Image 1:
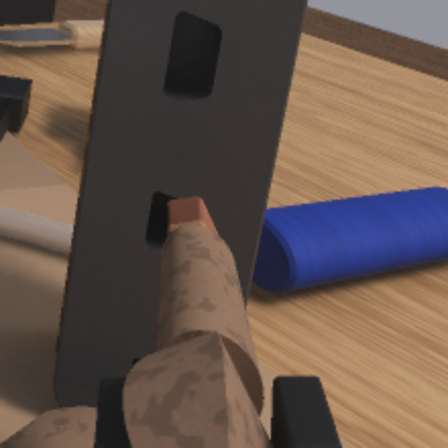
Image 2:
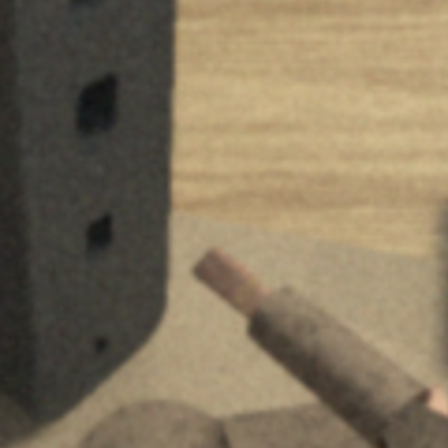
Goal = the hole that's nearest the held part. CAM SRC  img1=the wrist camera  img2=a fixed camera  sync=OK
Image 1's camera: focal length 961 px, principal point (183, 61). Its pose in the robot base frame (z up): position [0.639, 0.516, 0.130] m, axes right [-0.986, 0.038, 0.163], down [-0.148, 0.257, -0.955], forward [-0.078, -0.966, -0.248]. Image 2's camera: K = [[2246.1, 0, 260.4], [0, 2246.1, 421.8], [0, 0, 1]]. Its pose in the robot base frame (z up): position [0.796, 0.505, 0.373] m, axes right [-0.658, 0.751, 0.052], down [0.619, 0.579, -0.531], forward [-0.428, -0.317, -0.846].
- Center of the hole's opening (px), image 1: (164, 222)
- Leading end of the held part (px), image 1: (195, 222)
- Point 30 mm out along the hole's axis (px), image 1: (168, 296)
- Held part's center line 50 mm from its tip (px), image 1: (212, 418)
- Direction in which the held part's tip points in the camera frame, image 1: [-0.03, -0.34, 0.94]
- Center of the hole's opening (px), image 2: (99, 238)
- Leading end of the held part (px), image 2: (209, 263)
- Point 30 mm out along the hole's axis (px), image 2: (224, 333)
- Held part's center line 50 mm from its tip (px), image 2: (432, 443)
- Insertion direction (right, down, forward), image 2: [-0.75, -0.58, 0.32]
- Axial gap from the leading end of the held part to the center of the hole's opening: 23.1 mm
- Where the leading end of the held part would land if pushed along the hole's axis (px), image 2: (110, 189)
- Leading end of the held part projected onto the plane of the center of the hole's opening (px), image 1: (189, 173)
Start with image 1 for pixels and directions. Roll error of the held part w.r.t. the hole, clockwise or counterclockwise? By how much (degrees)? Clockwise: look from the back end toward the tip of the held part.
Counterclockwise, 32 degrees
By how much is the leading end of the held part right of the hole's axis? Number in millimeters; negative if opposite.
+5.7
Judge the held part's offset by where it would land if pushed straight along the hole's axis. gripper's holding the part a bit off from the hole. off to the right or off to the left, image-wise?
to the right
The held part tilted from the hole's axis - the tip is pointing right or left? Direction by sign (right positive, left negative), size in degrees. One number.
+1
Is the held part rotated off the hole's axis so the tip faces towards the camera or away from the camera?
Towards
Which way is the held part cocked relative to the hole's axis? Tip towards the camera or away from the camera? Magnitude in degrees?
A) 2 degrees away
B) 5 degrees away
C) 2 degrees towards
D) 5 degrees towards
D
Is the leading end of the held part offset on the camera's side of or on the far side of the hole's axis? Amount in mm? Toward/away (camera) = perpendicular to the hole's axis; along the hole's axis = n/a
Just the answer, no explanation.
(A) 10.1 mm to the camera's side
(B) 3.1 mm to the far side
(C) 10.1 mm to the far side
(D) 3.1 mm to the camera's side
A
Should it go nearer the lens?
No
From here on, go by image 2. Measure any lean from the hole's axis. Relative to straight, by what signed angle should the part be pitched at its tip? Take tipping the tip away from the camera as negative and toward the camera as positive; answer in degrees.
-5°
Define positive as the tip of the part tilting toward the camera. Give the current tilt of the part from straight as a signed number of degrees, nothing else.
5
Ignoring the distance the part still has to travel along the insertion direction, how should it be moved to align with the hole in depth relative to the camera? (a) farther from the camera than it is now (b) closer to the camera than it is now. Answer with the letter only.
a
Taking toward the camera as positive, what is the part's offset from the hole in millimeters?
8.3 mm
